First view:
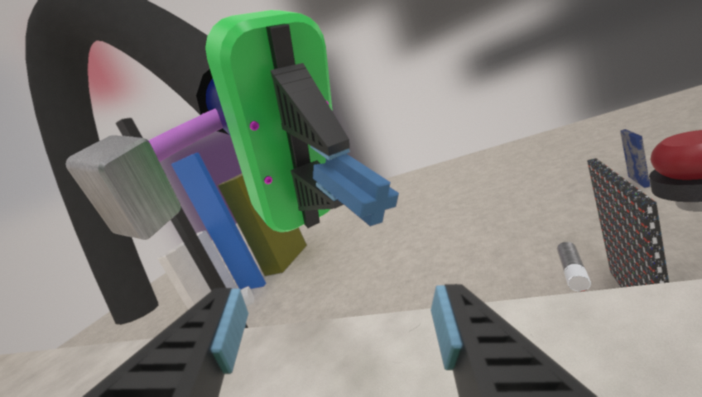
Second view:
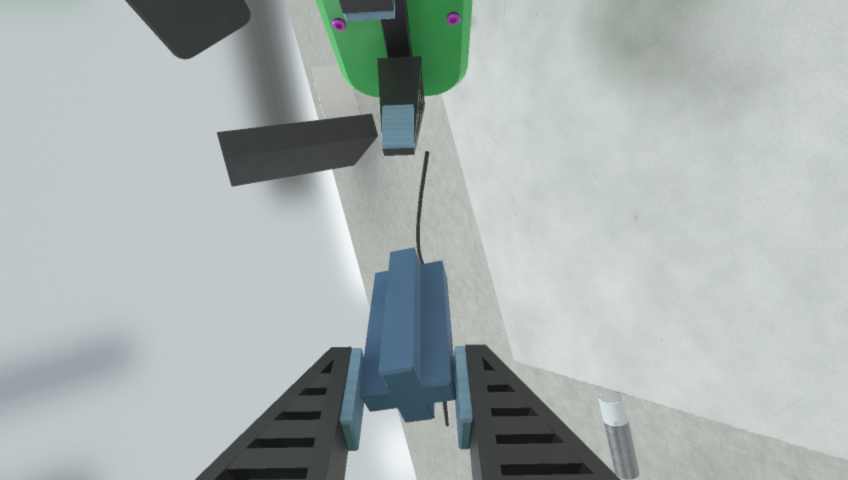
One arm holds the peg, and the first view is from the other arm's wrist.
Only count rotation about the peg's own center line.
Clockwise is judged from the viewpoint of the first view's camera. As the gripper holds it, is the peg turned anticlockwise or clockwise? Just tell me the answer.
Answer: Clockwise
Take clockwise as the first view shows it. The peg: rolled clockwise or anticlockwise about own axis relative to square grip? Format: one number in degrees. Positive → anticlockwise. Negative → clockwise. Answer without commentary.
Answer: -13
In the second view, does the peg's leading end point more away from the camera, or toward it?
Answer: Away
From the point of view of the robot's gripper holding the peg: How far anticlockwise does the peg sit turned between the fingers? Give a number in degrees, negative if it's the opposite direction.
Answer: 13
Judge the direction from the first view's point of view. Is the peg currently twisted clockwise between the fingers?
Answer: Yes
